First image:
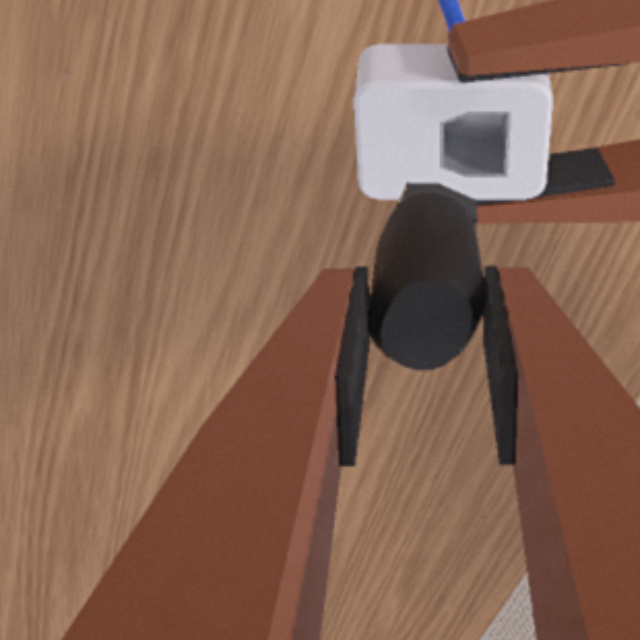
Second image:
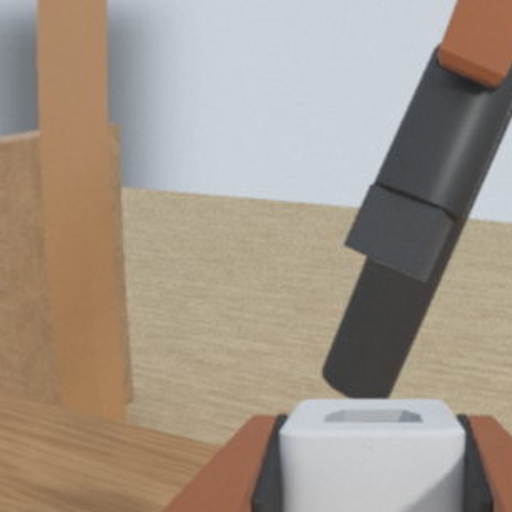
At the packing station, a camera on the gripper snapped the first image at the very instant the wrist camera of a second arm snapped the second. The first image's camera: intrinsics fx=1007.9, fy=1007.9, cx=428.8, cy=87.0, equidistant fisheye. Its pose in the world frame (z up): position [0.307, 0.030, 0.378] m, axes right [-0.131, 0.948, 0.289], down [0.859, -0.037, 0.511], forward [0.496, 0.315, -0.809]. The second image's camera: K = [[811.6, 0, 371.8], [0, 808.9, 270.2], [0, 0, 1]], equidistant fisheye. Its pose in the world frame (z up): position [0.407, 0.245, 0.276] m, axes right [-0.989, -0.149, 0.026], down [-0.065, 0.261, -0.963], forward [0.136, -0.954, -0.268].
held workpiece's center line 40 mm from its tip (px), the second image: (468,88)
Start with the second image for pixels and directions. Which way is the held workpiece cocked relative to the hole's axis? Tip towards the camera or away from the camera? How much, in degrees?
0°
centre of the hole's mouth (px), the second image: (373,416)
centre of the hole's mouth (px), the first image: (474,145)
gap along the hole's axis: 28.8 mm
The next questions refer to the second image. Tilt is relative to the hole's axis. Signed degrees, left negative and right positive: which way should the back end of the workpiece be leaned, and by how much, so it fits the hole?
-24°
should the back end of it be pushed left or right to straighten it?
left
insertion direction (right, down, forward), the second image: [0.00, 1.00, -0.03]
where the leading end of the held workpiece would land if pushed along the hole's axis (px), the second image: (389,408)
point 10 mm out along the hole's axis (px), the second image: (373,363)
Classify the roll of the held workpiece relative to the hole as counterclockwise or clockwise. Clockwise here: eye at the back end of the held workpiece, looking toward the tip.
clockwise
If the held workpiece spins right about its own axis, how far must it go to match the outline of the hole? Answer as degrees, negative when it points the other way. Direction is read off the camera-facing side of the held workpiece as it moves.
25
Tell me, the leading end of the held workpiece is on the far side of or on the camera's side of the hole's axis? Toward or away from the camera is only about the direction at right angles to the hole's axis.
far side
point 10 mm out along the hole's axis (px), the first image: (476,174)
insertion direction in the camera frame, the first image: [0.01, -0.56, 0.83]
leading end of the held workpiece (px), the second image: (389,265)
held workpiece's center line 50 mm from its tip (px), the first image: (426,323)
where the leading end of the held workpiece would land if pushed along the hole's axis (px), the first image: (427,132)
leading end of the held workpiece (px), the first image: (426,221)
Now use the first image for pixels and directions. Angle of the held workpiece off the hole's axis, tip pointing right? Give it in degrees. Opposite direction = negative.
-1
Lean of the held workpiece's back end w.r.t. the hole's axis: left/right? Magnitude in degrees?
right, 1°
